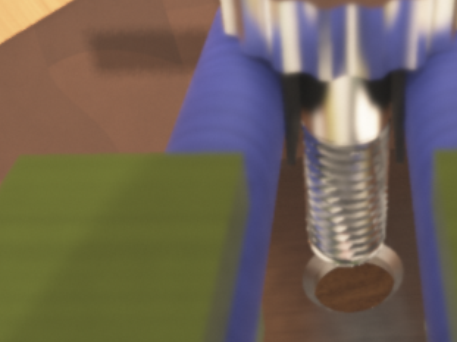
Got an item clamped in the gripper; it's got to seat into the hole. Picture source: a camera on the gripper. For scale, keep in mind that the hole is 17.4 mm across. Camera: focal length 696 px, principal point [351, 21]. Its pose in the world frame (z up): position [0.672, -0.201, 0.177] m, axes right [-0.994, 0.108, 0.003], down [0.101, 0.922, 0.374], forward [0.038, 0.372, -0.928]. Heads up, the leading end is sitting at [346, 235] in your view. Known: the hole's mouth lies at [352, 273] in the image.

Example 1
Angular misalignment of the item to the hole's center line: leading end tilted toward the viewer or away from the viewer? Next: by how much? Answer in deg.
14° away
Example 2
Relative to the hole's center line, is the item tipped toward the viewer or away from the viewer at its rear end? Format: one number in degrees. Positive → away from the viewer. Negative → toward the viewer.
-14
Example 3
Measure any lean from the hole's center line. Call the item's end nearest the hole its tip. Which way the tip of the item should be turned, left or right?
It should be turned to the right.
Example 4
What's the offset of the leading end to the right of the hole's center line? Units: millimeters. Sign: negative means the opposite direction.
-0.2
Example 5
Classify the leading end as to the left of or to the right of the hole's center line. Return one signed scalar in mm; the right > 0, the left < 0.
-0.2
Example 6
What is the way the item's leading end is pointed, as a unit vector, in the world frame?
[0.10, 0.97, -0.23]
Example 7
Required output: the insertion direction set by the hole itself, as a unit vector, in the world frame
[0.00, 1.00, 0.00]
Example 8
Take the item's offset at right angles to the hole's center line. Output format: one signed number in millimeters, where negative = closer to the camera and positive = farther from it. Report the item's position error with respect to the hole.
-1.7
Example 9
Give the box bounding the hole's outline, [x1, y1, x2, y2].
[311, 245, 393, 304]
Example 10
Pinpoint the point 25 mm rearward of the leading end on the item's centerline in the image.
[345, 147]
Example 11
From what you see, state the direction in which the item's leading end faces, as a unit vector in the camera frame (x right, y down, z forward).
[0.00, 0.82, 0.57]
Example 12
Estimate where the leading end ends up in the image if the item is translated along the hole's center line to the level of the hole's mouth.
[352, 279]
